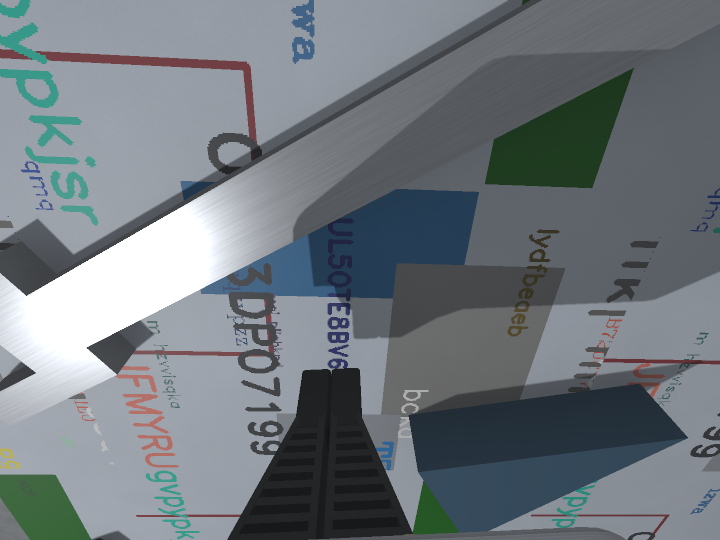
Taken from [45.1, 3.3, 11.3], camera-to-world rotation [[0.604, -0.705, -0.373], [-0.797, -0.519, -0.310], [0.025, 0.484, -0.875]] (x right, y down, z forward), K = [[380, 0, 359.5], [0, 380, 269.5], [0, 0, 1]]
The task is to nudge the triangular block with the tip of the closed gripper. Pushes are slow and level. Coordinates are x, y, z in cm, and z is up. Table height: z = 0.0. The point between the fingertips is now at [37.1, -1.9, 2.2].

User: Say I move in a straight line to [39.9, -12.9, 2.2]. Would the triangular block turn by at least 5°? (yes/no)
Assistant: yes

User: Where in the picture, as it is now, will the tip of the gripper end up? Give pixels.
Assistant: [602, 465]

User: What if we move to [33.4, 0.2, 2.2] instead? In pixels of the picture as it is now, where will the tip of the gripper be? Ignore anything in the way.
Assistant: [220, 426]

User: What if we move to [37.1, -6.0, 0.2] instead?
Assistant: [415, 393]

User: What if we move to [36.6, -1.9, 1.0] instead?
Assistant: [324, 371]

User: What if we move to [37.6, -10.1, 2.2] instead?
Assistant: [510, 469]

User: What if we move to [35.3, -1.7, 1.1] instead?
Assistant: [299, 392]
